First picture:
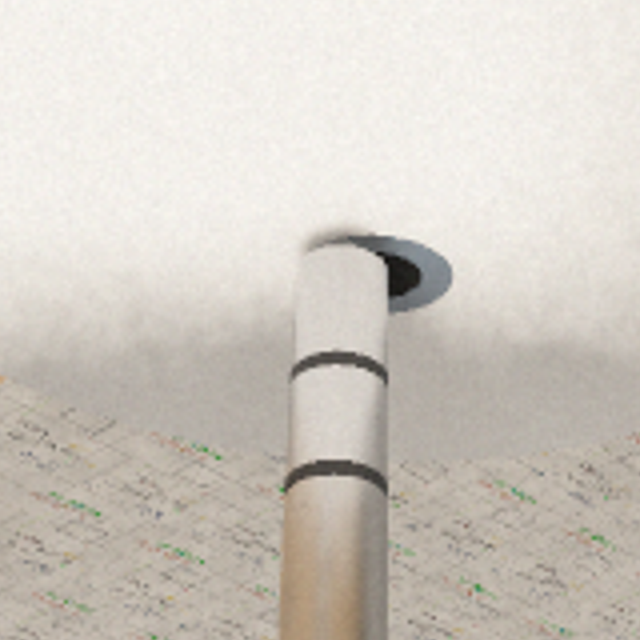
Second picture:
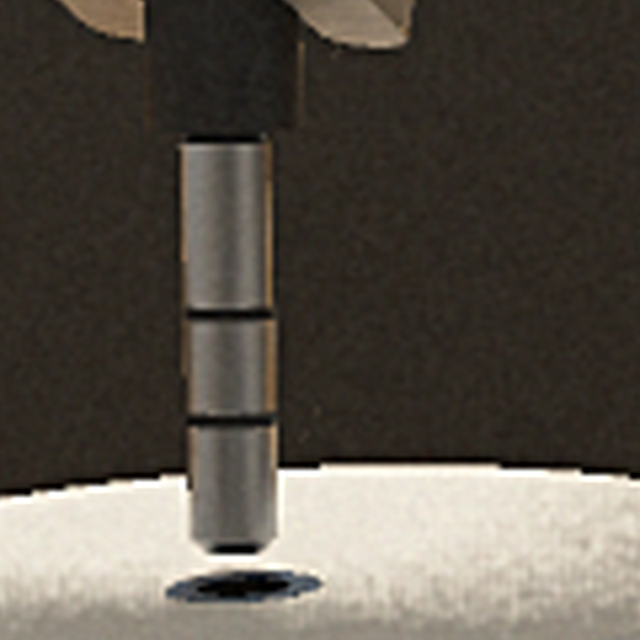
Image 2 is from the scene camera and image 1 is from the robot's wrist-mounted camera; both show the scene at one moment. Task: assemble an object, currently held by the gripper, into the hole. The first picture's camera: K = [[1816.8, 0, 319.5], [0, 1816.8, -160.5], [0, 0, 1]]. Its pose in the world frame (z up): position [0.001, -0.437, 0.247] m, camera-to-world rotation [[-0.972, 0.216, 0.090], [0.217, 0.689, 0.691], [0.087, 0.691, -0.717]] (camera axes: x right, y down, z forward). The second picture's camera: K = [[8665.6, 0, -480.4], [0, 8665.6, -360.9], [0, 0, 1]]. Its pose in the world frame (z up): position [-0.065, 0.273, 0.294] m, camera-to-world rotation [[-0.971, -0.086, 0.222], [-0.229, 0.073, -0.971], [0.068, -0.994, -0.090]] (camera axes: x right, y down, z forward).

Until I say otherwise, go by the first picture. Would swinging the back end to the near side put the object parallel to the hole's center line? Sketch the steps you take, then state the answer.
If it were straight, the object would be seen about 60° from end-on
It's seen about 55° from end-on
Its back end leans 60 - 55 = 5° to the near side, so its tip points to the far side
Final answer: No

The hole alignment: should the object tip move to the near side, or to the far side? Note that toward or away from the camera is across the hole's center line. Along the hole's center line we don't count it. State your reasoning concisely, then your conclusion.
The first picture: tip at (342, 261), hole at (375, 275)
The second picture: tip at (234, 551), hole at (243, 587)
Let g be the gap along the axis, d the offset away from the first picture's camera, and s the offset to the right in the first picture
s ≈ -2.4 mm
In the first picture it looks -0.9 mm out along the axis: 0.87 g + 0.49 d + 0.01 s = -0.9
In the second picture it looks 2.6 mm out along the axis: 0.98 g - 0.18 d - 0.07 s = 2.6
Solving: g = 1.6 mm, d = -4.7 mm
Final answer: Far side

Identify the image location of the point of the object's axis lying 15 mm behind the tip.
(336, 463)

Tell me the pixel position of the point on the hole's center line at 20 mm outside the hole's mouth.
(369, 557)

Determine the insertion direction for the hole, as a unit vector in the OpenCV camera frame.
[0.04, -0.73, 0.68]

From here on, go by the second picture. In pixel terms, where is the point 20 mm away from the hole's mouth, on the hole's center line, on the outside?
(225, 306)

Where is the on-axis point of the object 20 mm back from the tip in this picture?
(227, 269)

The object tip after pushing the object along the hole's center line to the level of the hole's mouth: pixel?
(235, 573)

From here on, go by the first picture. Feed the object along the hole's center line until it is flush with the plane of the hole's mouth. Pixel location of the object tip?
(342, 240)

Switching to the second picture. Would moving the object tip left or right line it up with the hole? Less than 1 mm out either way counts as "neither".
neither
